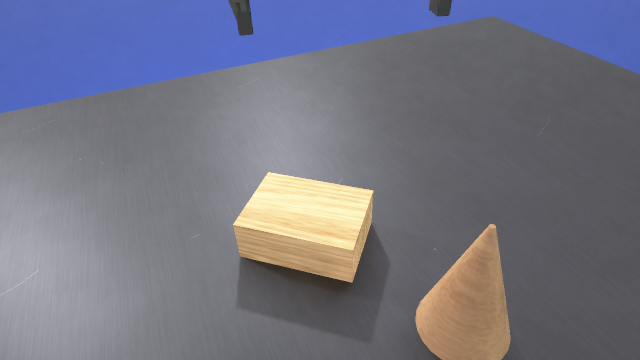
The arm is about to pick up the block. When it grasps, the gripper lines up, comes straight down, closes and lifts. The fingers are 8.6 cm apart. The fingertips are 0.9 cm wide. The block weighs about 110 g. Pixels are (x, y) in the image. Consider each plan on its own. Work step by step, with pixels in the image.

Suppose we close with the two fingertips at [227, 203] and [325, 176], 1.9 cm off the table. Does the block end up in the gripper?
Way in: clear.
The fingers overlap it by 1.4 cm from their tips.
They meet a corner or a slope.
That's too steep for friction to hold.
Answer: No.

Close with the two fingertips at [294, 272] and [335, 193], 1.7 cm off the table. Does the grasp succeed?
Way in: clear.
The fingers overlap it by 1.7 cm from their tips.
Width at the pads: 6.2 cm
Once gripped, the pads press on it head-on.
Weight: about 110 g
Center of mass: [307, 223], 0.9 cm horizontally from the middle of where it's gripped
The pads can hold that.
Answer: Yes

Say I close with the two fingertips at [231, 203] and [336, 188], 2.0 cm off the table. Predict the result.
Way in: clear.
The fingers overlap it by 1.4 cm from their tips.
They meet a corner or a slope.
That's too steep for friction to hold.
Answer: It slips out as the fingers close.
